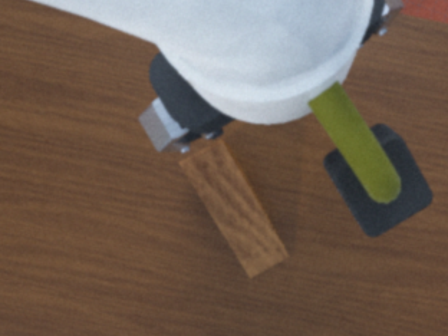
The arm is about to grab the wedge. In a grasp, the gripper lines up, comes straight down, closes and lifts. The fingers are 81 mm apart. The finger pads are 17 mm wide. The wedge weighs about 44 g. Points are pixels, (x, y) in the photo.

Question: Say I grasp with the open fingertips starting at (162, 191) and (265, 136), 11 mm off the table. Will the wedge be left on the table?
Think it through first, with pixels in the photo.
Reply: Way in: clear.
The fingers overlap it by 37 mm from their tips.
Width at the pads: 30 mm
Once gripped, the pads press on it head-on.
Weight: about 44 g
Center of mass: (228, 194), 27 mm horizontally from the middle of where it's gripped
The pads can hold that.
Answer: No
